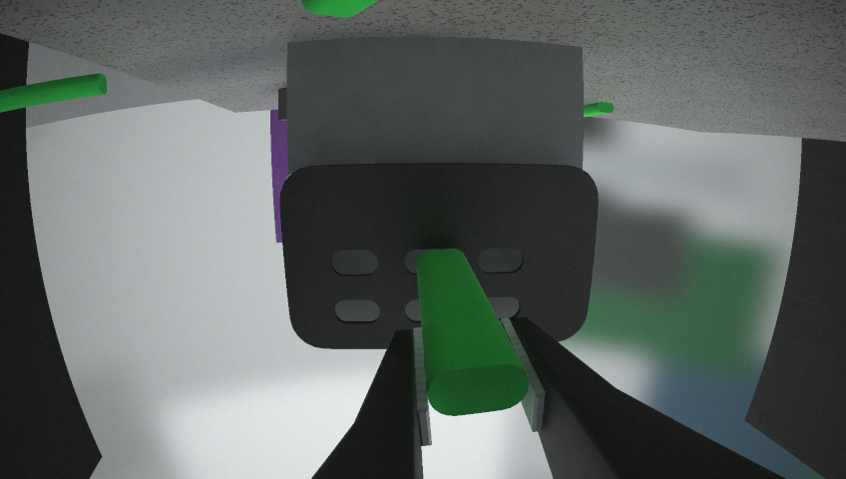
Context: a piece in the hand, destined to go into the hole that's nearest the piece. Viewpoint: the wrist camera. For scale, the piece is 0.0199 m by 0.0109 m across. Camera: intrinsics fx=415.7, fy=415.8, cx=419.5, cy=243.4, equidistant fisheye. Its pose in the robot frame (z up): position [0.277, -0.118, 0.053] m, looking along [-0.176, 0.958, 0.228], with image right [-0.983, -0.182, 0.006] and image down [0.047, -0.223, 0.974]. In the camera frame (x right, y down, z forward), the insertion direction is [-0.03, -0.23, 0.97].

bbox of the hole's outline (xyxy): [404, 249, 452, 275]
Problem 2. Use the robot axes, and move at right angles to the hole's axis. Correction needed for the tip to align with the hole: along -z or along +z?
+z
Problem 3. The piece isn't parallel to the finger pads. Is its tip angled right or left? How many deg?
0 deg
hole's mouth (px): x=428, y=262
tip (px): x=441, y=262
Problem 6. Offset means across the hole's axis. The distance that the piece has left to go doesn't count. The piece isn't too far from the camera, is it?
No, it isn't.
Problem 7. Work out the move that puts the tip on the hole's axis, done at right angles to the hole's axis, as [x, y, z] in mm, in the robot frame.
[4.5, 0.7, 2.5]
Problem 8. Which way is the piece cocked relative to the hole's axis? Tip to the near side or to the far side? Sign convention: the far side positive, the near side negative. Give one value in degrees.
0
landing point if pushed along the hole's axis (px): x=439, y=256
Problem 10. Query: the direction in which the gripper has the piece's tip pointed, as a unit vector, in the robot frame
[-0.15, 0.99, 0.00]
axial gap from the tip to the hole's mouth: 9.9 mm
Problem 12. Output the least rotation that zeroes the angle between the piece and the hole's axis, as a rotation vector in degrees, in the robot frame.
[0, 0, 0]
